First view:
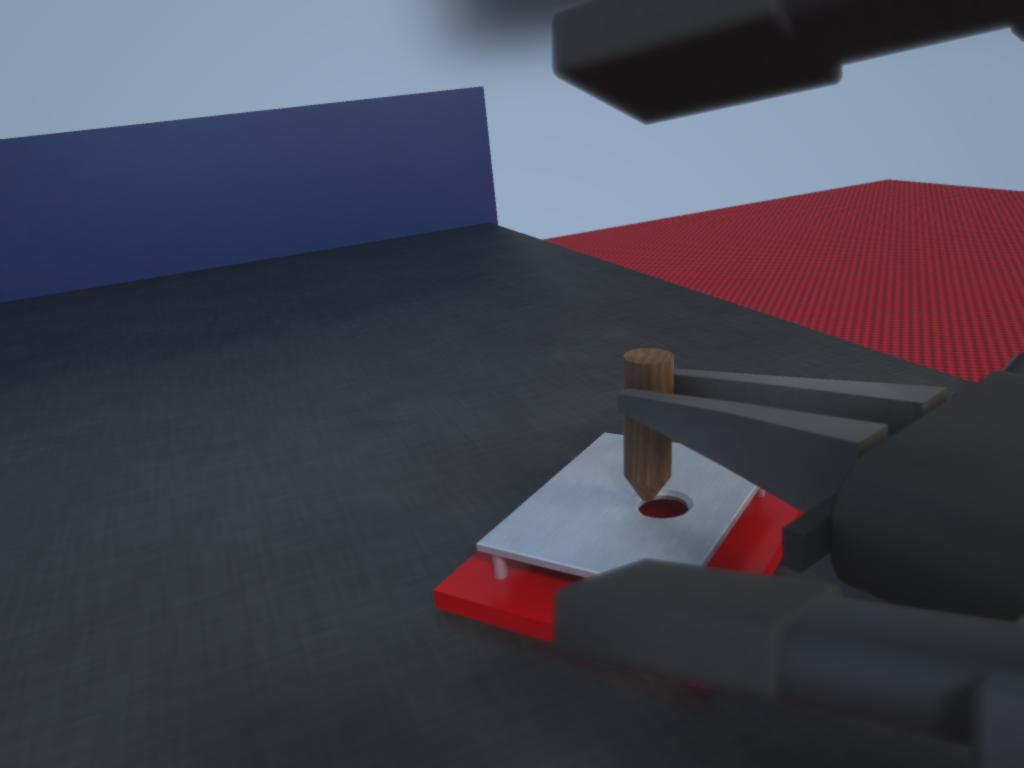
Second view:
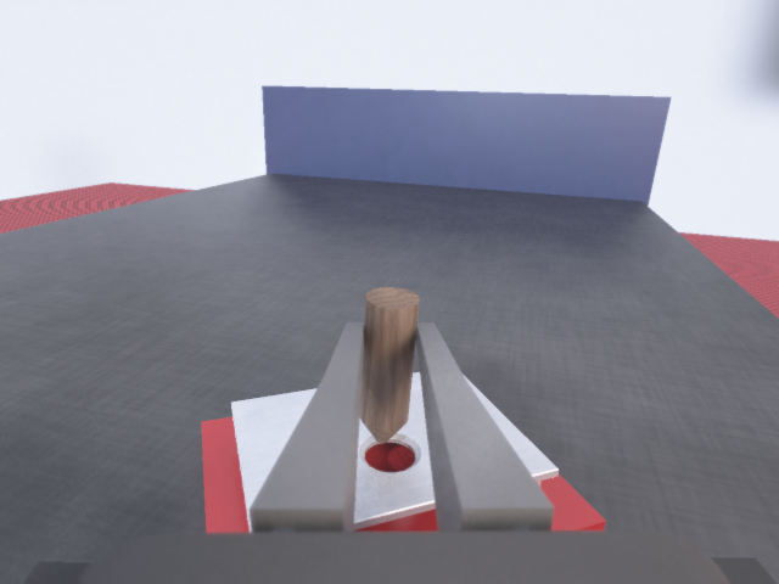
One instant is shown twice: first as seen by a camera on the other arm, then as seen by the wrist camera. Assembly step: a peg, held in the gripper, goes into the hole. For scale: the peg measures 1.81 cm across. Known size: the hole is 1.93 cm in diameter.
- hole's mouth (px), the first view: (662, 503)
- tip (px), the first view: (647, 498)
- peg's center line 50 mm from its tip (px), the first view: (648, 378)
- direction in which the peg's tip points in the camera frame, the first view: [0.05, 0.93, 0.36]
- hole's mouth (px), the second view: (390, 451)
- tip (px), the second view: (382, 439)
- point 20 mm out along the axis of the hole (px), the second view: (392, 404)
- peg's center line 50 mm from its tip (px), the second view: (391, 320)
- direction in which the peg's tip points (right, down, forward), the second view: [-0.07, 0.92, 0.38]
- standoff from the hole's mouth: 1.3 mm
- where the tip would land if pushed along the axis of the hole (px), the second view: (382, 442)
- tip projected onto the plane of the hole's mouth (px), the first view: (647, 501)

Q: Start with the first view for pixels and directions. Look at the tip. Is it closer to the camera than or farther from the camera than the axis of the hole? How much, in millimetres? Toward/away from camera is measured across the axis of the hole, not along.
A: farther, 1.6 mm

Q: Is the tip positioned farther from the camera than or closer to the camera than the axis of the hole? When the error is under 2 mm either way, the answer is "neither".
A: neither

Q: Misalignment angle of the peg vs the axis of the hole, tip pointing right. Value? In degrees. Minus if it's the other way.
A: -3

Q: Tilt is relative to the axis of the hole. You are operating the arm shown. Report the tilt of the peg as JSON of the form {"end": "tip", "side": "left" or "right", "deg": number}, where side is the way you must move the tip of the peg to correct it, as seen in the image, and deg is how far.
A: {"end": "tip", "side": "right", "deg": 3}

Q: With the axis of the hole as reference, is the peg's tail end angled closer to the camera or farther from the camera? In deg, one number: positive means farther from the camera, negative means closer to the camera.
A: 0

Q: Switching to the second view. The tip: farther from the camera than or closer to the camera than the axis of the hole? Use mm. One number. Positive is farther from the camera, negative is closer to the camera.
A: +5.2

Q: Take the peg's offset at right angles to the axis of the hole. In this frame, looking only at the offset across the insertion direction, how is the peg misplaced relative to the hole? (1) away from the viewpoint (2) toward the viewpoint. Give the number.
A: 1
